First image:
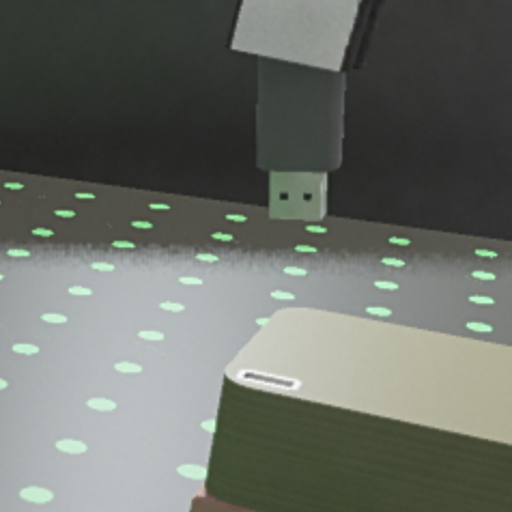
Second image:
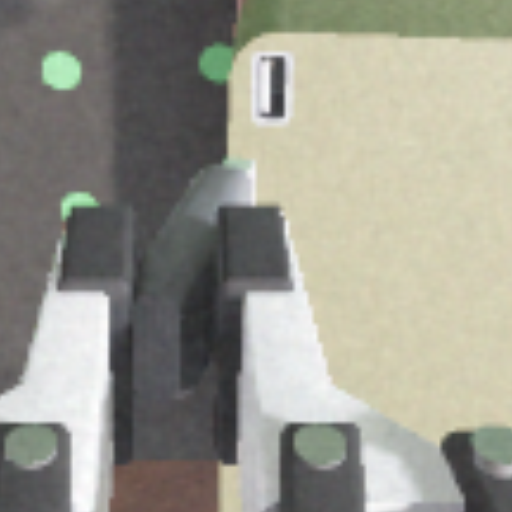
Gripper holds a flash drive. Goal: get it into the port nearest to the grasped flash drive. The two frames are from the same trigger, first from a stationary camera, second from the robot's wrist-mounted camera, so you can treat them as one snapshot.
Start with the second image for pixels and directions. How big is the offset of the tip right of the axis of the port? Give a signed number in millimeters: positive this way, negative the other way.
-4
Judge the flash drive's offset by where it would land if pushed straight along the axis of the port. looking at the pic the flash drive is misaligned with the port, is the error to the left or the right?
to the left
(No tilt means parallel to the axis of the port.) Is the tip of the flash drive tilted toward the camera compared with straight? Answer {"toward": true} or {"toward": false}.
{"toward": false}
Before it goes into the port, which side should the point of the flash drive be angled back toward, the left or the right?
It should be angled back toward the left.
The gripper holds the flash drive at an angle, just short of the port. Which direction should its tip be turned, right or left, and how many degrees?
Left, 9 degrees
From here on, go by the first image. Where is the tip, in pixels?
[297, 216]
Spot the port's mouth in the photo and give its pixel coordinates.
[268, 379]
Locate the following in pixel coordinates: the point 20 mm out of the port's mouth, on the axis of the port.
[283, 303]
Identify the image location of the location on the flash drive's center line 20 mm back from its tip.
[299, 132]
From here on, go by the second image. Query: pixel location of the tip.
[239, 194]
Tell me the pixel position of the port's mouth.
[271, 88]
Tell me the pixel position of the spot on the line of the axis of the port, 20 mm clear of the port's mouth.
[269, 133]
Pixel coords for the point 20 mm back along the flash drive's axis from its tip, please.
[211, 246]
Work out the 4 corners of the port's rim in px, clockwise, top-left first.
[258, 56], [286, 57], [284, 119], [256, 118]
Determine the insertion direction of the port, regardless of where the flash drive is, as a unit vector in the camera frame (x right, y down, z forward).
[0.10, -0.36, 0.93]
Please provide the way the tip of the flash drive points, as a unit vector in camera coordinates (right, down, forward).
[0.24, -0.23, 0.94]
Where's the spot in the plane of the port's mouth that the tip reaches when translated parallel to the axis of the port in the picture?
[250, 87]
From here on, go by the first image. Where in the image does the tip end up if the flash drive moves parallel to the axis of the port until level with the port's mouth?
[264, 384]
